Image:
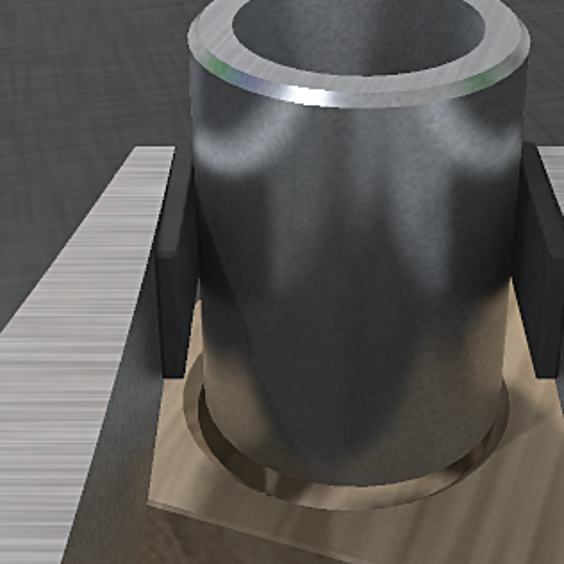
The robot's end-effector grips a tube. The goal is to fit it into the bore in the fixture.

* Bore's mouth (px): x=345, y=391
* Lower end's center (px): x=352, y=381
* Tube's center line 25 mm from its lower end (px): x=355, y=218
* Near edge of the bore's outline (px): x=343, y=498
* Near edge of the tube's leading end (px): x=350, y=486
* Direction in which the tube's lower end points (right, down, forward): [0.00, 0.89, 0.45]
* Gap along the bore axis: 3 mm
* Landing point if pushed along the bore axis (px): x=351, y=398
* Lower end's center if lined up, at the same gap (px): x=346, y=374
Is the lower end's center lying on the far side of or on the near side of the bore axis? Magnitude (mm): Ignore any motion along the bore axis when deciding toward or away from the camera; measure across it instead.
1 mm to the near side
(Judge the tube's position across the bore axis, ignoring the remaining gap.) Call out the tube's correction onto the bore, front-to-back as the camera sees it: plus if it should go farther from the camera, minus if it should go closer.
+1 mm
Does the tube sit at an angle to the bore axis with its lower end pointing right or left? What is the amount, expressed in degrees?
0°
